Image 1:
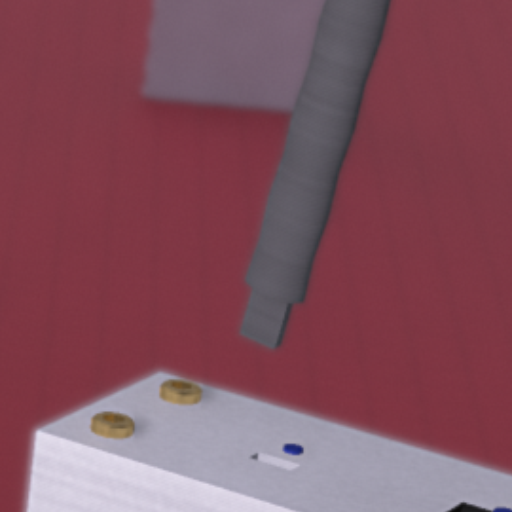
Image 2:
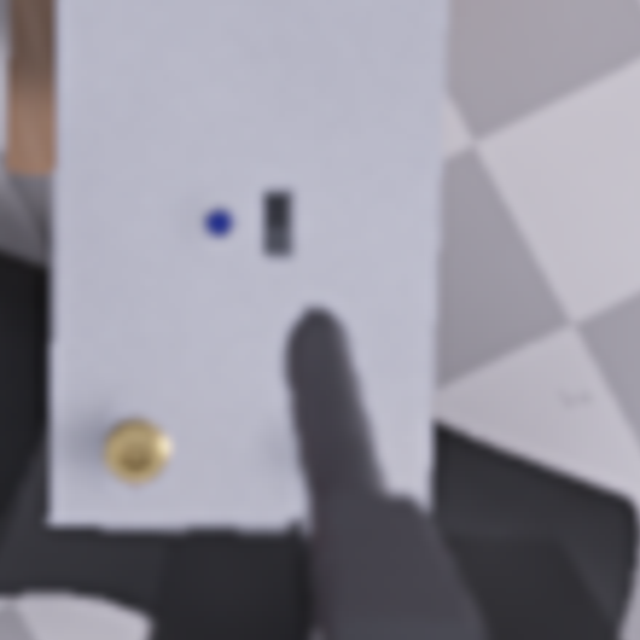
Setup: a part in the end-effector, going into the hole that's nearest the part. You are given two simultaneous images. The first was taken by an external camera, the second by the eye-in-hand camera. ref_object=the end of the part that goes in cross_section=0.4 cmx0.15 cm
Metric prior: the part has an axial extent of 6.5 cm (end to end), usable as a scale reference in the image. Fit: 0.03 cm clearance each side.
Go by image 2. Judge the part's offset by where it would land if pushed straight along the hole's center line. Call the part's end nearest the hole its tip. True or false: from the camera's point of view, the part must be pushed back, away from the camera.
False
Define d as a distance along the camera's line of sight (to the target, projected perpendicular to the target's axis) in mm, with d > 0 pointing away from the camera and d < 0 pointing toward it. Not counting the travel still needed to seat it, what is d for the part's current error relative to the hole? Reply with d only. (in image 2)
3
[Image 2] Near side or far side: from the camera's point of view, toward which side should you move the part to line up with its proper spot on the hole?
Near side
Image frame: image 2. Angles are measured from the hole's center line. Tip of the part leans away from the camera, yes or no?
Yes
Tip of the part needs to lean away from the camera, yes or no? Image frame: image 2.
No
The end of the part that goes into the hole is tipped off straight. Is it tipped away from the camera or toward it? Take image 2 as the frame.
away
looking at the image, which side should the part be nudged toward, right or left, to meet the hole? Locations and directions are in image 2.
left
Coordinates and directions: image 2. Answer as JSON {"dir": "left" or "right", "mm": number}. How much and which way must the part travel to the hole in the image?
{"dir": "left", "mm": 1}
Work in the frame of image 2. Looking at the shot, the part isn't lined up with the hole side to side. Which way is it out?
Right
